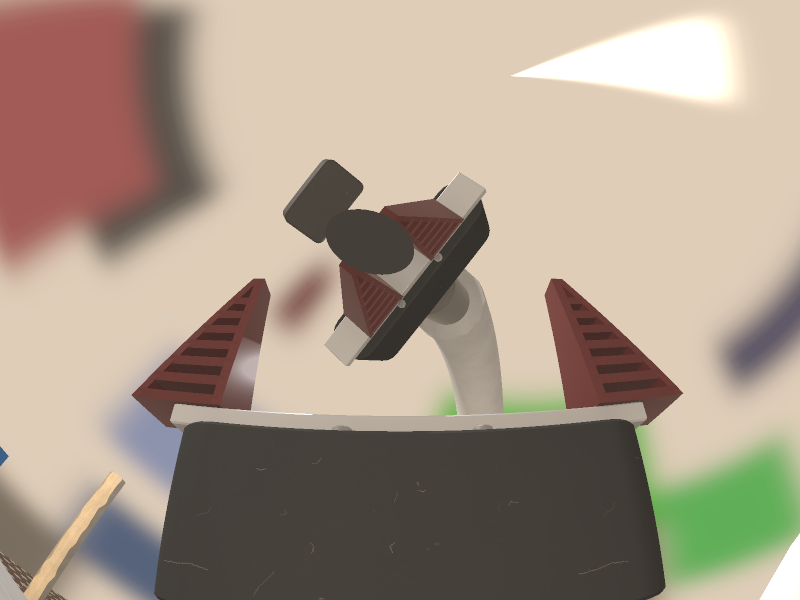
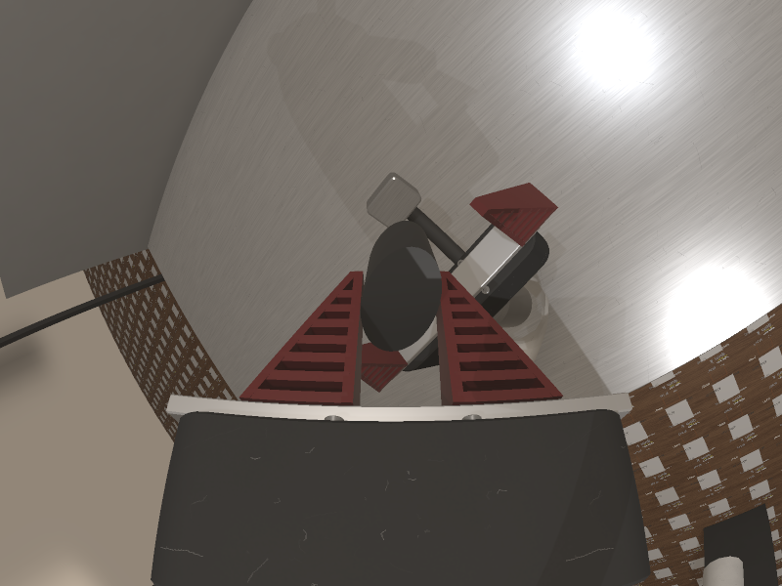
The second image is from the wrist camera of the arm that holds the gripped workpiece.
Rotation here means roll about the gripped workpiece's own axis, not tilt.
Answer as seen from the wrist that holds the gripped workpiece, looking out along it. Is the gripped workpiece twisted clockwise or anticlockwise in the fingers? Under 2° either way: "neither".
Clockwise
